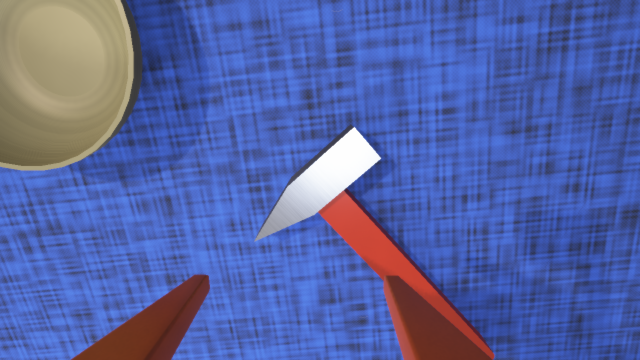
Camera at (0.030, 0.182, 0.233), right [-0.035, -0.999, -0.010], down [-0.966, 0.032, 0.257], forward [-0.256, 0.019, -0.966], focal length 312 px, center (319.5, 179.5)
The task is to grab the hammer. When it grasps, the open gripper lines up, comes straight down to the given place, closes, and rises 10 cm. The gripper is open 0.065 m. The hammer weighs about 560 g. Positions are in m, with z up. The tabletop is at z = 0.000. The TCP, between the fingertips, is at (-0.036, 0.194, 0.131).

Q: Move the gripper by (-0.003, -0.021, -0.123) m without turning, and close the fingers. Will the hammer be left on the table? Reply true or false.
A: true

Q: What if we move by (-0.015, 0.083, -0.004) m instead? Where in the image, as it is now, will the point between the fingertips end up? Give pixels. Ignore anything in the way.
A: (93, 314)

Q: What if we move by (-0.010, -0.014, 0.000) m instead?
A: (333, 305)

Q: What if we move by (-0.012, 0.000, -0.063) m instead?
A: (306, 237)

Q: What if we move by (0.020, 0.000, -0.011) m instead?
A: (295, 220)

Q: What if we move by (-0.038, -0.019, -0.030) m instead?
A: (344, 315)

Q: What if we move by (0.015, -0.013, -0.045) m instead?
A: (328, 203)
